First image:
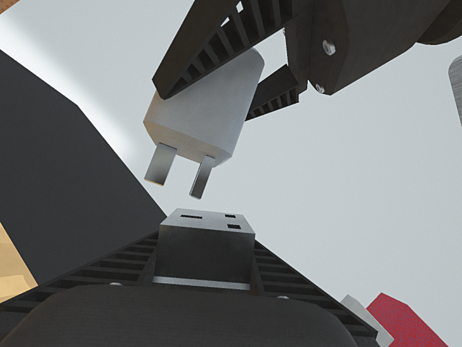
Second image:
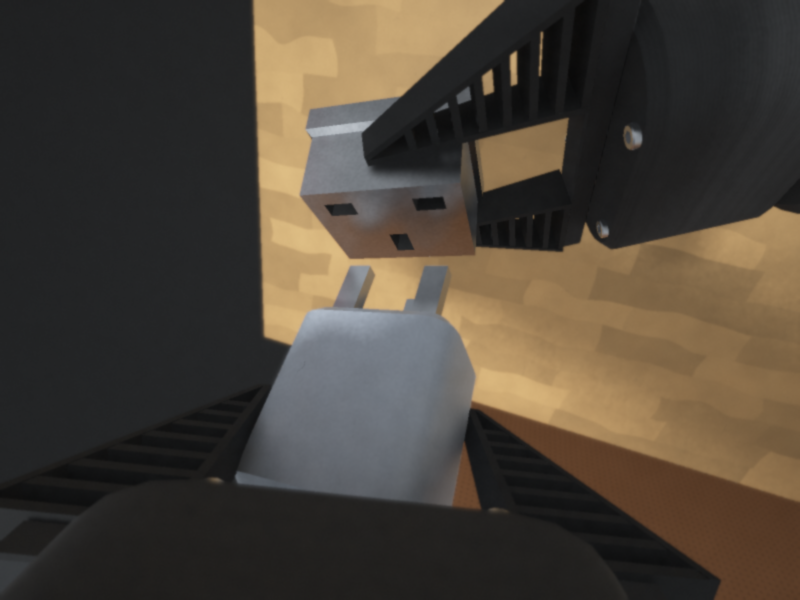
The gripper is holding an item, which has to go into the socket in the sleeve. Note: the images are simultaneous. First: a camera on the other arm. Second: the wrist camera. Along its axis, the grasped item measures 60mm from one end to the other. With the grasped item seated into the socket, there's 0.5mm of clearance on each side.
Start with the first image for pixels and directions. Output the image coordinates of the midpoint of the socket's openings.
(209, 218)
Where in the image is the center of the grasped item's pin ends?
(171, 189)
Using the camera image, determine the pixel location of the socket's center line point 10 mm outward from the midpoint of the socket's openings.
(212, 194)
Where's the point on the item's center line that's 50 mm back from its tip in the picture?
(213, 81)
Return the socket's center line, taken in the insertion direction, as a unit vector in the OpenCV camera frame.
[-0.11, 0.99, -0.01]
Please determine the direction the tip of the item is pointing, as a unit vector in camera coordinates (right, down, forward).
[-0.33, 0.93, -0.13]
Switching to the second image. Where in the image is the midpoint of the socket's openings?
(394, 227)
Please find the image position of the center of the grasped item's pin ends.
(409, 290)
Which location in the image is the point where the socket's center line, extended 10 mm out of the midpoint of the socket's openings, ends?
(390, 262)
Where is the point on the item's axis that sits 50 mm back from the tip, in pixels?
(353, 470)
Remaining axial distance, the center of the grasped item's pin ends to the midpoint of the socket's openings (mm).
10.4 mm
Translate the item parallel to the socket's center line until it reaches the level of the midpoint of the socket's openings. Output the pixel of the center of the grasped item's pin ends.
(413, 257)
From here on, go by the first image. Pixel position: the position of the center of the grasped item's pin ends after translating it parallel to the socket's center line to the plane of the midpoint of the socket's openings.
(168, 214)
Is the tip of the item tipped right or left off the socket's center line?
left
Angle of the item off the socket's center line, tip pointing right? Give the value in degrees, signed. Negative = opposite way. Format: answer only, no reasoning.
-14
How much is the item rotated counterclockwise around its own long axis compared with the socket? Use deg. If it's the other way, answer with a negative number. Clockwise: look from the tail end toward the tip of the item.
6
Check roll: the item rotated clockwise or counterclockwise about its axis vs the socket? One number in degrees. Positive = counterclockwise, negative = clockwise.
6
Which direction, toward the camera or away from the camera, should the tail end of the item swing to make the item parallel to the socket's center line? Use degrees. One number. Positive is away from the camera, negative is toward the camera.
-5
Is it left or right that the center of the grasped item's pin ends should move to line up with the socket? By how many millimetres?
right, 16.7 mm
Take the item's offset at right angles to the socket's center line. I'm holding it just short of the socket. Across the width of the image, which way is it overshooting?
To the left.
